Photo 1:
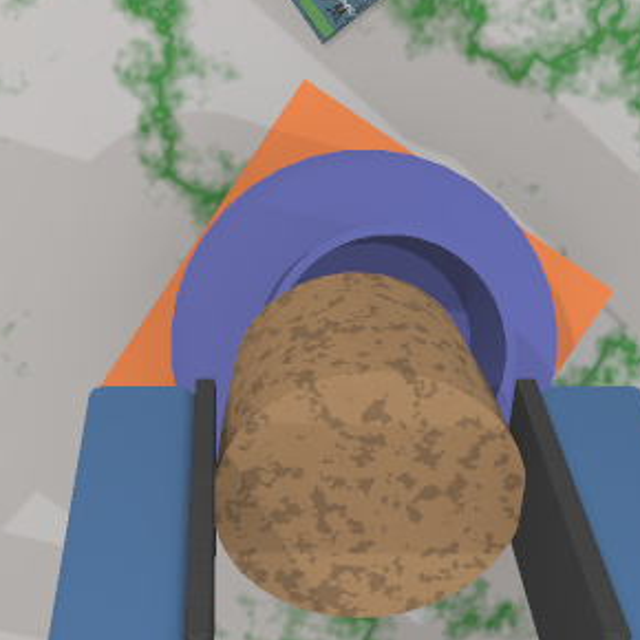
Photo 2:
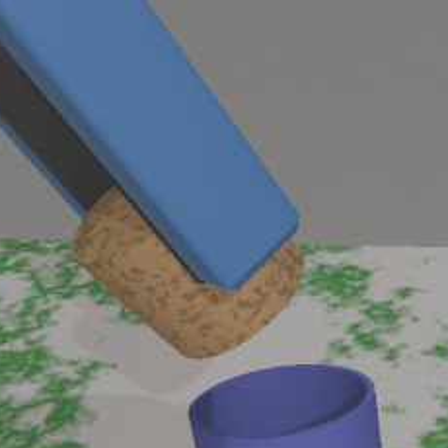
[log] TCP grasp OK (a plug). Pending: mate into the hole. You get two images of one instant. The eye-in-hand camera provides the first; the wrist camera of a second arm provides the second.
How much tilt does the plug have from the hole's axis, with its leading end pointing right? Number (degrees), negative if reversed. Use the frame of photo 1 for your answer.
0

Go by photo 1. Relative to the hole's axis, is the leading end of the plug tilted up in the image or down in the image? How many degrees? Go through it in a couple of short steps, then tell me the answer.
Leading end at [349, 375]
20 mm back along its center line: [363, 471]
If it were straight, that would be at [367, 385]
The difference has a component of 88.4 px down in the image
At about 8.97 px/mm, that's 88.4 / 8.97 = 9.9 mm
Its rear end leans asin(9.9 / 20) = 30° that way, so its leading end points up in the image
So: 30° up

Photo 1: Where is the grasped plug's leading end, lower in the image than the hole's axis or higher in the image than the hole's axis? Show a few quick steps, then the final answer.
Leading end at [349, 375], hole at [388, 352]
Gap along the axis ≈ 18.2 mm
Pushed straight in, it lands at [336, 367]
Its miss has a component of 14.8 px down in the image
Scale that way ≈ 7.13 px/mm
Offset = 14.8 / 7.13 = 2.1 mm
So: Lower
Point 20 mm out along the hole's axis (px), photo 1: [409, 359]
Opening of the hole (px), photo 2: [281, 398]
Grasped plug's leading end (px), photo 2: [238, 301]
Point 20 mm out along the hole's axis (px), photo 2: [265, 297]
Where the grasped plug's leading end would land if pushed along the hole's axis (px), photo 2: [255, 391]

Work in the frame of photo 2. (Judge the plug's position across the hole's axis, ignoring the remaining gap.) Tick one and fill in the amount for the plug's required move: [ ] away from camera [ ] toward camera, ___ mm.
Toward camera, 5.8 mm

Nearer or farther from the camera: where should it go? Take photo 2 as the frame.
nearer
